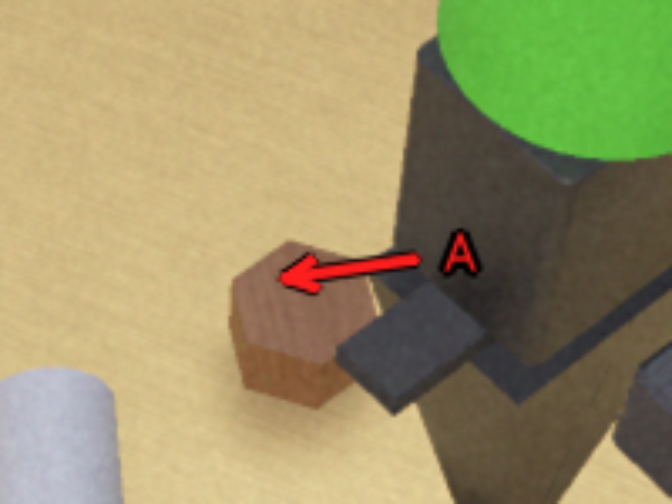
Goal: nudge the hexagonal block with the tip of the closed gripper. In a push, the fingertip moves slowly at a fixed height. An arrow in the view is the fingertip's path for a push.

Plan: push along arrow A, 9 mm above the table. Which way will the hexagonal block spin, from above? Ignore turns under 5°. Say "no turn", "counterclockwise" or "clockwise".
counterclockwise
